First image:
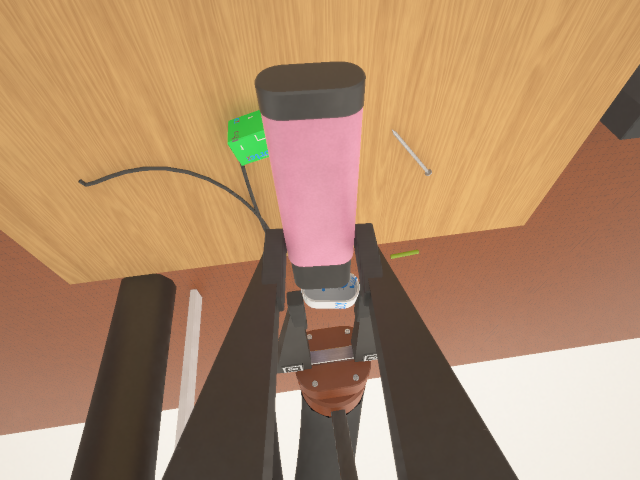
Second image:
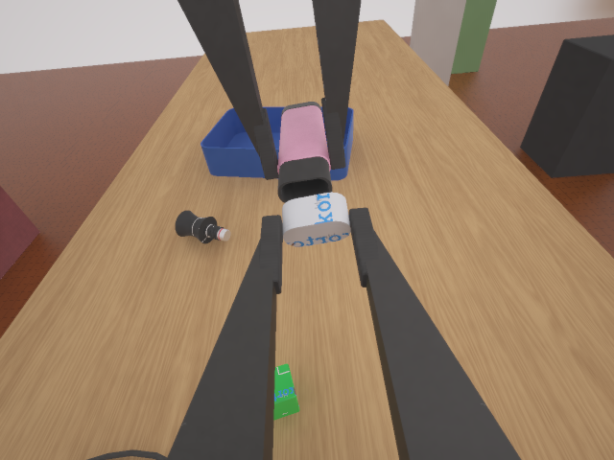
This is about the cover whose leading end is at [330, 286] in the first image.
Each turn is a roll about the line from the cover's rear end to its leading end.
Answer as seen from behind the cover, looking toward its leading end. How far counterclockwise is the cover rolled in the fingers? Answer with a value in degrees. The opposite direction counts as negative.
+9
